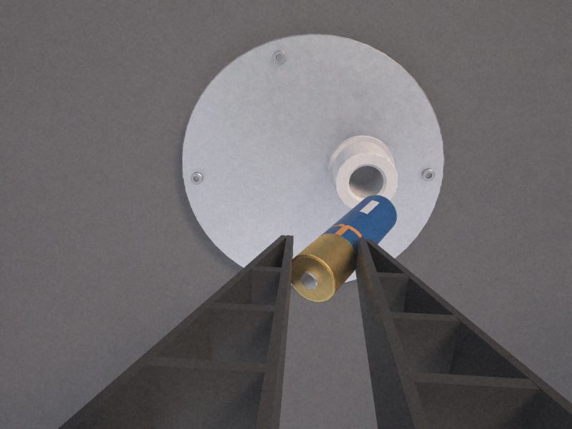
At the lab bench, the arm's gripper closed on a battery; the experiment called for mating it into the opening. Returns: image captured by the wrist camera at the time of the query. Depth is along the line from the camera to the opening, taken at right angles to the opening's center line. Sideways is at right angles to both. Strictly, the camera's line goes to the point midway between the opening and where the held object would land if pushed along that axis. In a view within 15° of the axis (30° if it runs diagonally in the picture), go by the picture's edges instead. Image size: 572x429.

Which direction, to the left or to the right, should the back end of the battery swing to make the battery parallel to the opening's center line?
right
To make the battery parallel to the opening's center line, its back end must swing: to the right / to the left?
right
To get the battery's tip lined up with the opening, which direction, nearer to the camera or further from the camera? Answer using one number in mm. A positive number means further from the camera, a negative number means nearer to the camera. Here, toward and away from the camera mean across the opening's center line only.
-0.1
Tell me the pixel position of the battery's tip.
(377, 213)
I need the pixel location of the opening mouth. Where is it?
(366, 183)
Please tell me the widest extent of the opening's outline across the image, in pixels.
35
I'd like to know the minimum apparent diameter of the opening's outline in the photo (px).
32
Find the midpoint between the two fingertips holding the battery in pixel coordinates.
(324, 253)
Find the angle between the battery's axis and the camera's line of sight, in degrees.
29.4
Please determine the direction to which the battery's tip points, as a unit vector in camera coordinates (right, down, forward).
[0.53, -0.35, 0.78]
